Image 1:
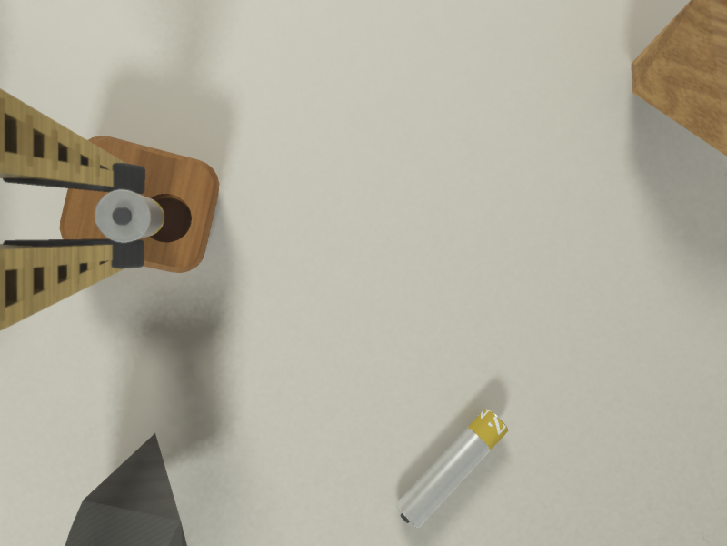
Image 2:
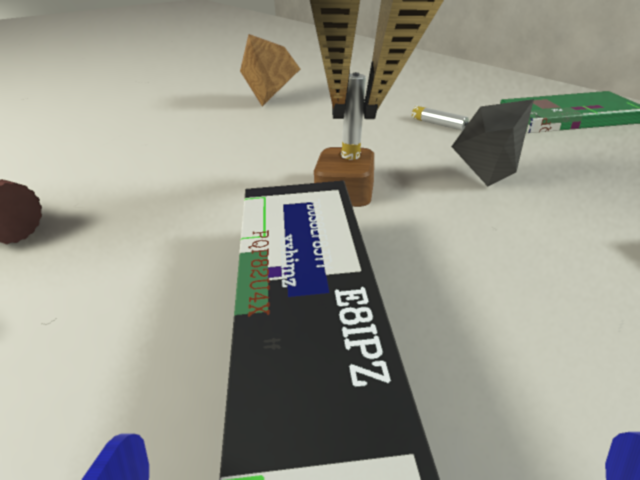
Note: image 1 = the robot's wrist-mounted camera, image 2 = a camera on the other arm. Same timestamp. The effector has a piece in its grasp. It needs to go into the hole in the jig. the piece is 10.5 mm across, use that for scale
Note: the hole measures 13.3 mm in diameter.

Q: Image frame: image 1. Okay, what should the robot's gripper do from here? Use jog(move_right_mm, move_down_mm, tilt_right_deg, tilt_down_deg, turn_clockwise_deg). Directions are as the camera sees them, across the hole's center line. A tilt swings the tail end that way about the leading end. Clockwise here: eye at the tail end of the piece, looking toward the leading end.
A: jog(5.6, 0.1, 0, -4, 0)

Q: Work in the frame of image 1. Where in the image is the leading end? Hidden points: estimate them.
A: (144, 217)

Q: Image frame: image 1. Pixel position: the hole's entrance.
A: (166, 218)

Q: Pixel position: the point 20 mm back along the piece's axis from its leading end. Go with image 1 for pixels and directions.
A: (135, 216)

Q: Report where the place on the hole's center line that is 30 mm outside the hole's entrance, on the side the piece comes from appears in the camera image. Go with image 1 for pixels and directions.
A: (157, 209)

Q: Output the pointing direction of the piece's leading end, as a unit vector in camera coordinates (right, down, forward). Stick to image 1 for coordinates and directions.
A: [-0.25, -0.08, 0.97]

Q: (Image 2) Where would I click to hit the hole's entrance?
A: (349, 154)

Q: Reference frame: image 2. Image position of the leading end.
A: (350, 156)

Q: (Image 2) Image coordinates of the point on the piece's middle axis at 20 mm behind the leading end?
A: (352, 121)

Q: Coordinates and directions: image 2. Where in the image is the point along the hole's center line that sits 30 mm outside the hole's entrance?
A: (349, 102)

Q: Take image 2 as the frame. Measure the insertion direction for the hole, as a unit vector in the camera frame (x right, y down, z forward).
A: [0.04, 0.82, 0.57]

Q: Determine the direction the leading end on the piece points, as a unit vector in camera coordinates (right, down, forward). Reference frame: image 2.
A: [-0.02, 0.83, 0.56]

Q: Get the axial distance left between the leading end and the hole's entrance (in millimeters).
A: 1.3 mm

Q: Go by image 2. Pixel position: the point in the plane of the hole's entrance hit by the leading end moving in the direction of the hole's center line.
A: (350, 158)

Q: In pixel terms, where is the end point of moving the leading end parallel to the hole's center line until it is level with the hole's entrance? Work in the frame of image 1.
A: (144, 217)

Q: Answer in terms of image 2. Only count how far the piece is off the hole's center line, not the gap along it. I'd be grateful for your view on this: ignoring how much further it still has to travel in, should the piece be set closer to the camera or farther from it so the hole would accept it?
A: farther
